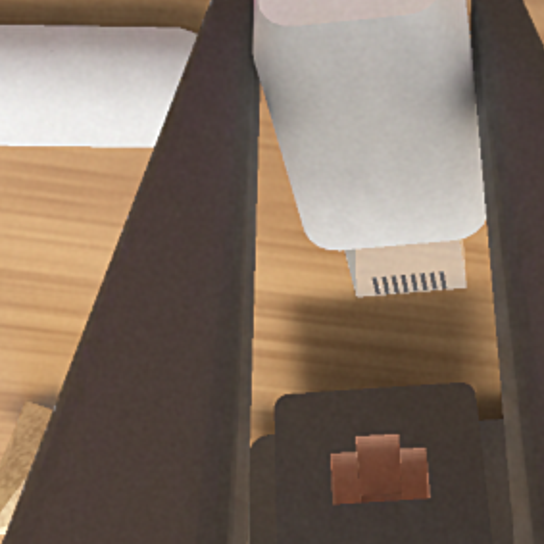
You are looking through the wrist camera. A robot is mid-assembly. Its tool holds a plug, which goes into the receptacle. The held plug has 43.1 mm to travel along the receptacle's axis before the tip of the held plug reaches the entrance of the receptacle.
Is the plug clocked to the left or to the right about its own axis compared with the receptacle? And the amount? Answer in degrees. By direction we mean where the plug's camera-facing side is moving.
Left, 2°
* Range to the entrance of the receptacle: 21.7 cm
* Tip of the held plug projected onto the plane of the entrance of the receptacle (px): (419, 472)

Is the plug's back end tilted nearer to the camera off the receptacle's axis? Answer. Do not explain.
Yes

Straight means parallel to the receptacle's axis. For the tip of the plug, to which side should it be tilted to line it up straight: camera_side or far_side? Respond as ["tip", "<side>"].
["tip", "camera_side"]
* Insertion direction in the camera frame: [0.06, 0.68, 0.73]

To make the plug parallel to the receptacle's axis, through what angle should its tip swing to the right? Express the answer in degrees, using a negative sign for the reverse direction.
-5

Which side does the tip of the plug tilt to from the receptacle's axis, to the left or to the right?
Right
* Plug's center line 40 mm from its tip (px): (363, 37)
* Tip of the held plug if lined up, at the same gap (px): (364, 270)
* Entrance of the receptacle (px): (379, 475)
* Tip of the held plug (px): (410, 266)

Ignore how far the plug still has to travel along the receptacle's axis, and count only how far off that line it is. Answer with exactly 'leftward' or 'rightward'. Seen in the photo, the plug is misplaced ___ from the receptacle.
rightward

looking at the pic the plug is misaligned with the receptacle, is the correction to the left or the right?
to the left
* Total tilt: 8°
